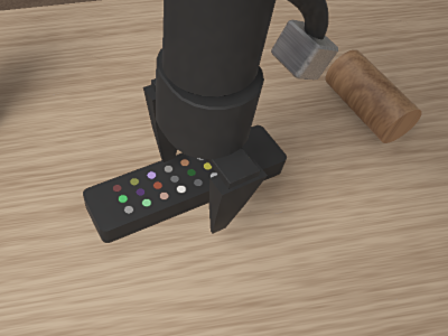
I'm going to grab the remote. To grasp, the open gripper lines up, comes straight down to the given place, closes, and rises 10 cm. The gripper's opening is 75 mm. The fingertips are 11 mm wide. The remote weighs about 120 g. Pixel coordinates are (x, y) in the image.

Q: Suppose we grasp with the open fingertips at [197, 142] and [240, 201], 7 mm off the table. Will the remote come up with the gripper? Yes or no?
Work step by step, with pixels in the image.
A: Way in: clear.
The fingers overlap it by 12 mm from their tips.
Width at the pads: 46 mm
Once gripped, the pads press on it head-on.
Weight: about 120 g
Center of mass: [186, 181], 32 mm horizontally from the middle of where it's gripped
The pads can hold that.
Answer: Yes
